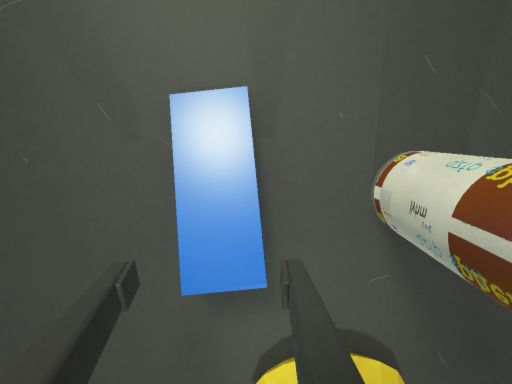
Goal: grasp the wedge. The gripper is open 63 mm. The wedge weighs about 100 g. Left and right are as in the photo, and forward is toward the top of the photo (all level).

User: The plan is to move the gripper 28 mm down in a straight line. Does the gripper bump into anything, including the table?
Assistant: No
